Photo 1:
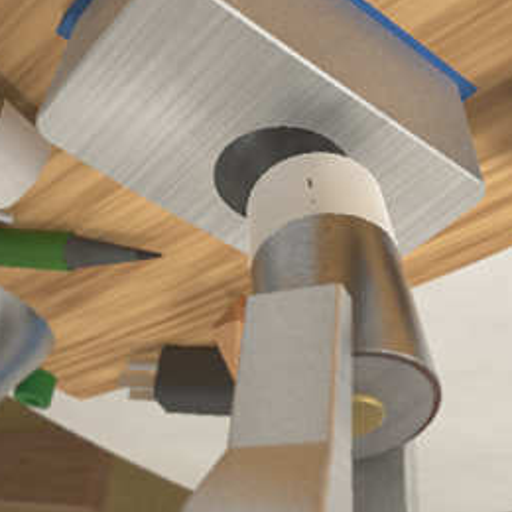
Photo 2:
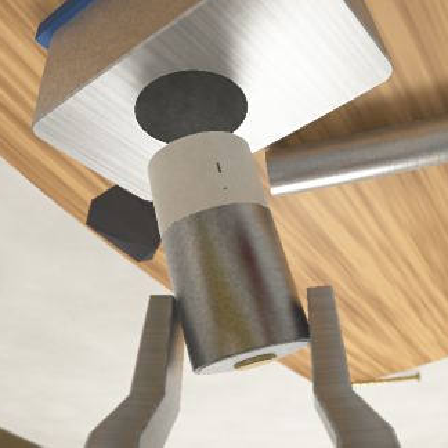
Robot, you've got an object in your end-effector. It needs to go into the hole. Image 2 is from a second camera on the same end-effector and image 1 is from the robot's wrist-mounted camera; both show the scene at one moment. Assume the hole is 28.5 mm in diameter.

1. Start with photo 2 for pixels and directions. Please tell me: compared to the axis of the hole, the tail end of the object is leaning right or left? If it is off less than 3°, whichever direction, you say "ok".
Right
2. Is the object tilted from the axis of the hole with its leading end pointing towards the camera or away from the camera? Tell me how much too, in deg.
Towards, 6.3°
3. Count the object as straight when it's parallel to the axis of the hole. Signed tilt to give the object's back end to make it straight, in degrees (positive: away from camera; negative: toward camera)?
-6.3°
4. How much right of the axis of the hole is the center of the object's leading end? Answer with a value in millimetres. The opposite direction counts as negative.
1.1
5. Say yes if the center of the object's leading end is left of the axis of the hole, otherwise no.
No
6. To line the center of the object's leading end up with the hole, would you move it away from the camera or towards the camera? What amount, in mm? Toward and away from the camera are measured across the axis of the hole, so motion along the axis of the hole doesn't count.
Towards, 6.6 mm
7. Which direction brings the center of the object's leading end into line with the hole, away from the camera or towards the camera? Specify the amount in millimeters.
Towards, 6.6 mm
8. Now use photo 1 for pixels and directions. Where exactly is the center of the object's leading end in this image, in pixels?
(315, 208)
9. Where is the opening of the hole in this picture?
(283, 179)
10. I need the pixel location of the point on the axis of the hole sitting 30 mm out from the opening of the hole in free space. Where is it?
(282, 297)
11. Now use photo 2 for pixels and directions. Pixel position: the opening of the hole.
(191, 111)
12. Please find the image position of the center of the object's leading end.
(198, 160)
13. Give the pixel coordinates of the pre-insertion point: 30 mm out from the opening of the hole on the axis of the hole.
(197, 214)
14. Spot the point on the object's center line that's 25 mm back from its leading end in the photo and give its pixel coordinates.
(224, 253)
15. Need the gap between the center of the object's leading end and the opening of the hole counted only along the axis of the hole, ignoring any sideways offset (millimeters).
10.6 mm
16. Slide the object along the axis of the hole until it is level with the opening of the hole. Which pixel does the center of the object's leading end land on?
(196, 128)
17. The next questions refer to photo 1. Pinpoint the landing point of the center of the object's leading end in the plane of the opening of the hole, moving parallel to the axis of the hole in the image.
(313, 170)
